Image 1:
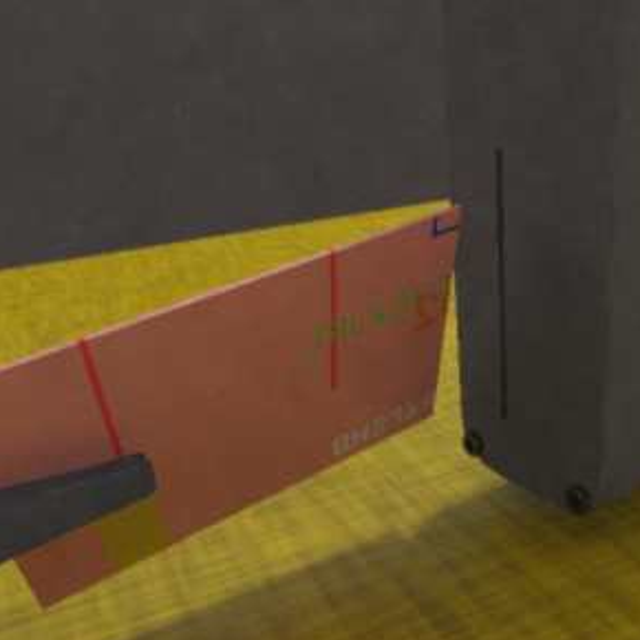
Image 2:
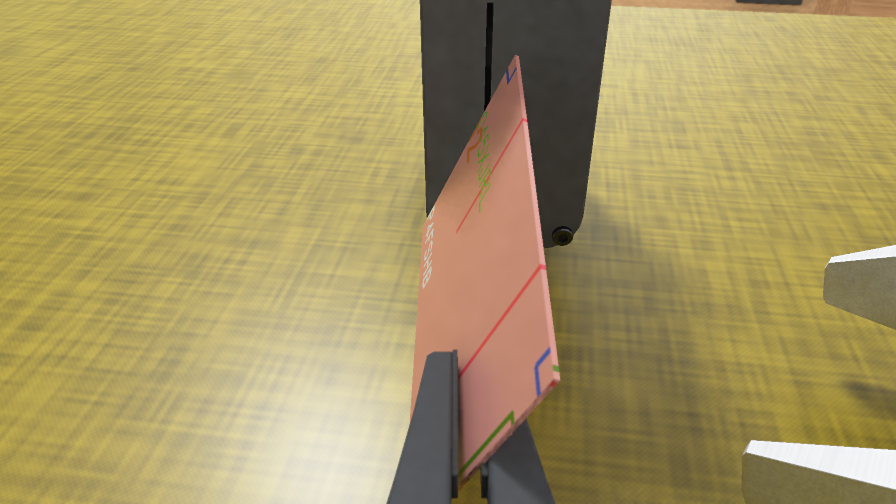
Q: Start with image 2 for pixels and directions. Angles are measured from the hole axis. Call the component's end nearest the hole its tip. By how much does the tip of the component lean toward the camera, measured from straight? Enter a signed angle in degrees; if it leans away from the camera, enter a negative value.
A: 7°

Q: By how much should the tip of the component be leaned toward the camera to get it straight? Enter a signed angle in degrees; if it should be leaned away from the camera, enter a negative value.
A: -7°

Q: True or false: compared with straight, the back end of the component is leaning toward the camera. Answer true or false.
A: false

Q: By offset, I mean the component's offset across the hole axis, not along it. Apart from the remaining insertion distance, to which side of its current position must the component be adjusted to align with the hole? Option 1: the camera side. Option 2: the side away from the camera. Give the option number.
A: 1

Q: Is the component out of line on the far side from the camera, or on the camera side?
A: On the far side from the camera, 4.2 mm.

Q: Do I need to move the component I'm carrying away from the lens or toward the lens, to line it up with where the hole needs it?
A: I need to move it toward the lens.

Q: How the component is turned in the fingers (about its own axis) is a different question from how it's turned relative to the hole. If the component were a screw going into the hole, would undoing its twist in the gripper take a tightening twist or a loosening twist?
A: It would take a loosening twist of 24 degrees.

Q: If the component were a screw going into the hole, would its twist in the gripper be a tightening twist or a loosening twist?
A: It would be a tightening twist of 24 degrees.

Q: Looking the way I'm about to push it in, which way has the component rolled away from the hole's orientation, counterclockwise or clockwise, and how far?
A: Clockwise, 24°.

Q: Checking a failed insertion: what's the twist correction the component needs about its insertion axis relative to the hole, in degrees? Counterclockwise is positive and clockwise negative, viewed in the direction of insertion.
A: 24°

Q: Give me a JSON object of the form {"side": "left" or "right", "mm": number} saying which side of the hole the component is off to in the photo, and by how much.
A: {"side": "left", "mm": 5.7}

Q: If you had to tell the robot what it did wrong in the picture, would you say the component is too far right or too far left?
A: I'd say it's too far left.

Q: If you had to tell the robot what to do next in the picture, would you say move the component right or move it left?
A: I'd say move it right.
